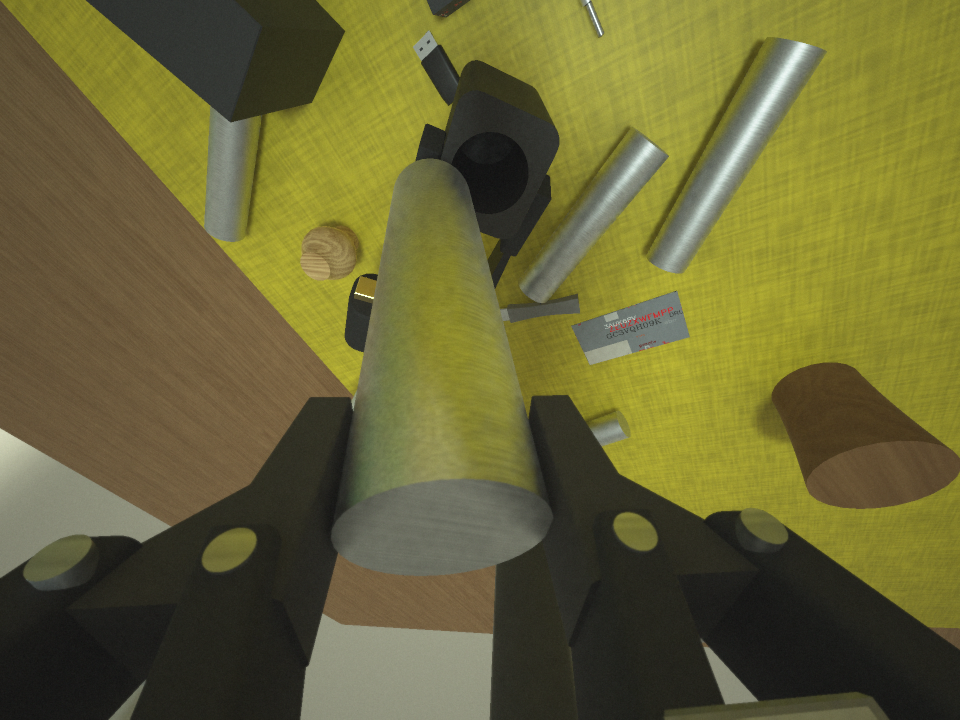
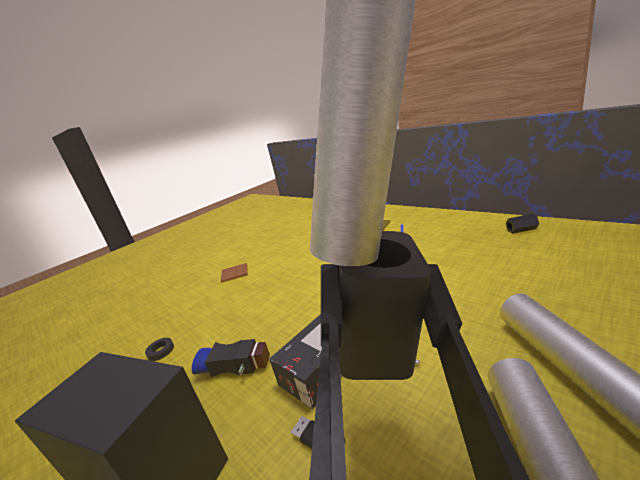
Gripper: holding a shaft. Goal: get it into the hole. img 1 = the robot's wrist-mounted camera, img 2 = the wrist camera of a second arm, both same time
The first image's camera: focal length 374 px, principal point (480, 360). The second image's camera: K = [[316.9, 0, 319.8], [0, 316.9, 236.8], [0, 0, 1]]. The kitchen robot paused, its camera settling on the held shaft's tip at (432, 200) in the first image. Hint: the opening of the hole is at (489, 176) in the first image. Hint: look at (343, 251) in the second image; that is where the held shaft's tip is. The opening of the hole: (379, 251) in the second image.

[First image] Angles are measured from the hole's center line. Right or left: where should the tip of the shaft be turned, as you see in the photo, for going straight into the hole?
right
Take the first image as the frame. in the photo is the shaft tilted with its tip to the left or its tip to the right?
left
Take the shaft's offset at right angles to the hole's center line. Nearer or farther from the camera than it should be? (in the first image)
farther
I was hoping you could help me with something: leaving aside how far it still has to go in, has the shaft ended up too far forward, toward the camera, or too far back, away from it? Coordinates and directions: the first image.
back
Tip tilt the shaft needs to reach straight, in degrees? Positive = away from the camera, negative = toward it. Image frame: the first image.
-4°
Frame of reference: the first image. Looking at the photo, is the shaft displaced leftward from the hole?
Yes
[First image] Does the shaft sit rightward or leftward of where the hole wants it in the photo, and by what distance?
Leftward, 22.1 mm
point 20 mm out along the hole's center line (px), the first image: (490, 196)
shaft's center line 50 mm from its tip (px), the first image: (434, 260)
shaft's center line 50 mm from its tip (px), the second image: (356, 136)
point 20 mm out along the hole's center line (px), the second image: (382, 214)
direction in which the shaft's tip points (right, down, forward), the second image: [-0.07, 0.94, 0.34]
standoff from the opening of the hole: 7.9 mm
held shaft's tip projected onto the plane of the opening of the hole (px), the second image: (343, 266)
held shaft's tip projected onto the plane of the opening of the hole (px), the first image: (433, 192)
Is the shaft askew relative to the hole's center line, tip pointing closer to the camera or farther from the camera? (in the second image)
closer
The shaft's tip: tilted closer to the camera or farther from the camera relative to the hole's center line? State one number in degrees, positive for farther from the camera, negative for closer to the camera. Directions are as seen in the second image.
-6
